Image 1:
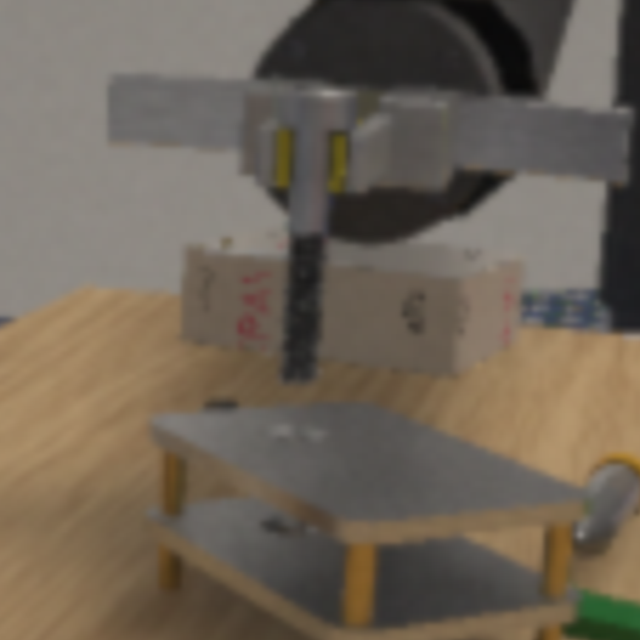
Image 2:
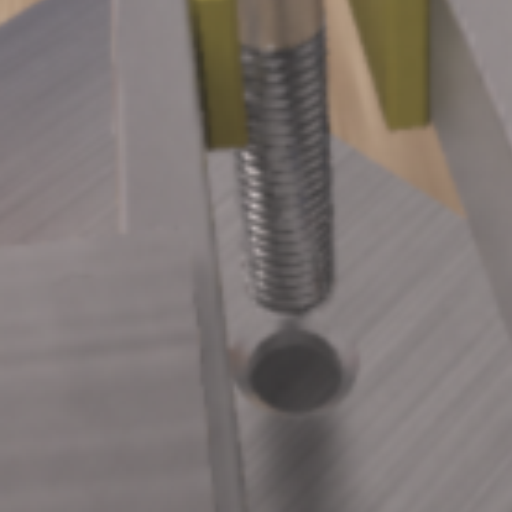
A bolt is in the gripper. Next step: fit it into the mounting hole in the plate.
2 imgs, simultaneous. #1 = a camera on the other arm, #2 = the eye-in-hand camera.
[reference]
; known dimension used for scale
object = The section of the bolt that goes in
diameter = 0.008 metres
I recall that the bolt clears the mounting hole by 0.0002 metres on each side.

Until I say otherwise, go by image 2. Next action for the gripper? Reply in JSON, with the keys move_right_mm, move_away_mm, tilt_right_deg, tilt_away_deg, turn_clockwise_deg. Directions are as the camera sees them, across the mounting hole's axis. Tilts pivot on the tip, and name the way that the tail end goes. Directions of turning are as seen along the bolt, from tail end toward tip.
{"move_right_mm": 0.0, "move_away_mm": 0.2, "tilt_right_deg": 0, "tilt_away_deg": 0, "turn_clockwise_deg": 0}
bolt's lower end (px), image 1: (298, 381)
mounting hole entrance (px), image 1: (295, 432)
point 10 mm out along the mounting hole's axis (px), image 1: (298, 381)
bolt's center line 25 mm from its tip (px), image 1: (306, 251)
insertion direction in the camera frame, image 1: [-0.08, 0.94, 0.33]
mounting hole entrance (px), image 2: (294, 358)
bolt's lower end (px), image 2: (289, 282)
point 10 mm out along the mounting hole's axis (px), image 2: (289, 280)
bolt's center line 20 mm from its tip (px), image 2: (278, 104)
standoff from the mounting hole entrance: 10.0 mm
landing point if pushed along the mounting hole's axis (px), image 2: (294, 360)
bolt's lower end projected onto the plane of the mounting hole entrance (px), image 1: (295, 432)
